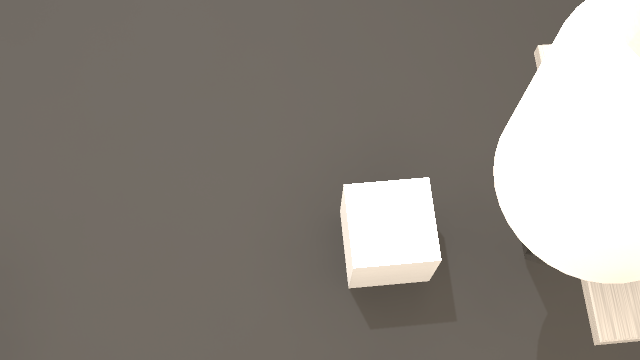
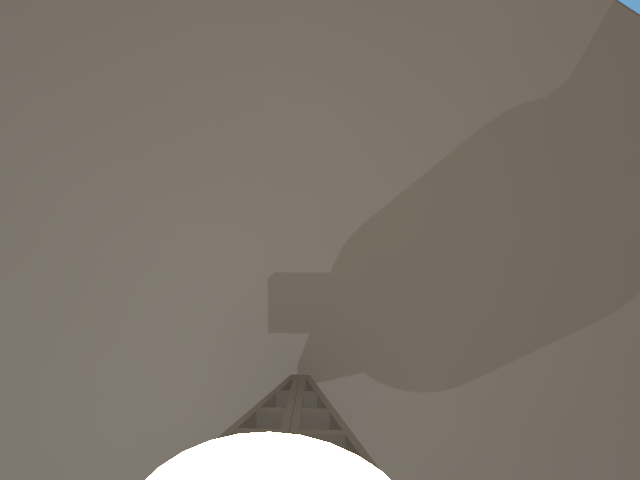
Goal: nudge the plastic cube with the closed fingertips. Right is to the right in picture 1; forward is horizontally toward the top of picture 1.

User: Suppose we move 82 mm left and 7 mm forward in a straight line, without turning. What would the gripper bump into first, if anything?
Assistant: The plastic cube
